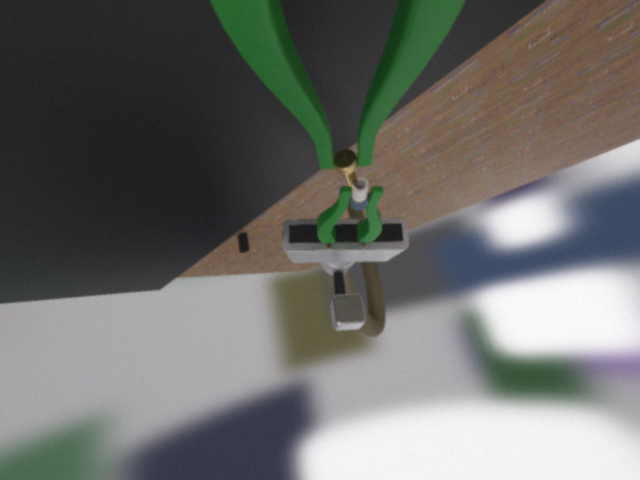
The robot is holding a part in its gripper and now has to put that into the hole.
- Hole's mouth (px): (360, 184)
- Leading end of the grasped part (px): (352, 182)
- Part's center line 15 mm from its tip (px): (347, 167)
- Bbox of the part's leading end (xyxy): [347, 177, 357, 186]
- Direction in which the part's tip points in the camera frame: [0.27, 0.24, 0.93]
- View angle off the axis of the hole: 30.2°
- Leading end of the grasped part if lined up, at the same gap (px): (360, 182)
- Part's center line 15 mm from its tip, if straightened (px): (352, 166)
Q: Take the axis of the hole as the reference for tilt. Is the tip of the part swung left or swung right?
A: It's swung right.
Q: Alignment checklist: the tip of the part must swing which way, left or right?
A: left
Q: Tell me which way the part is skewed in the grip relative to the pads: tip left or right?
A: Right
